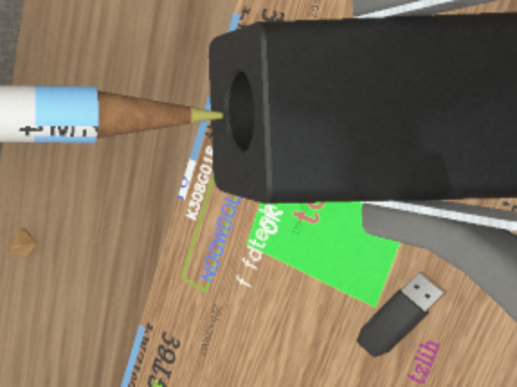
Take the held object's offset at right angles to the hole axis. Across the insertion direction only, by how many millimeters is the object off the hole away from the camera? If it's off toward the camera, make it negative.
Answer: +2 mm

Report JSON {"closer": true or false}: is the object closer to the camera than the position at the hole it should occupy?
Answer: {"closer": false}

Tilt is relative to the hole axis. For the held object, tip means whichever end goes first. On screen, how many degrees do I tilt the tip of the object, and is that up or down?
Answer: 2.3°, up

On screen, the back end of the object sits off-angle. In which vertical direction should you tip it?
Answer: Down

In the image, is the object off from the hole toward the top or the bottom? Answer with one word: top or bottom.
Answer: bottom

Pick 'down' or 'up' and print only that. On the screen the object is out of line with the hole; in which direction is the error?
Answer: down
